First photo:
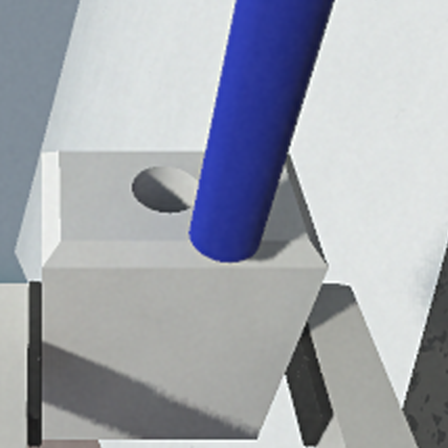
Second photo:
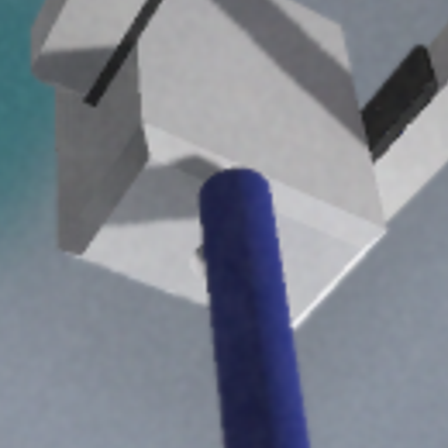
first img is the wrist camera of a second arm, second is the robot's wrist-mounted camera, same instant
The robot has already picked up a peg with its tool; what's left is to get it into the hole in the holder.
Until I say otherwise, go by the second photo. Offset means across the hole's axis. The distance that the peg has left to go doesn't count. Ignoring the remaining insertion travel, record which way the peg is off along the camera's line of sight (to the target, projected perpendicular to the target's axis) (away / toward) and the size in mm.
Toward, 10.2 mm

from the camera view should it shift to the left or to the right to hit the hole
to the left

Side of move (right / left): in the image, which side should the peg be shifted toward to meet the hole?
Left
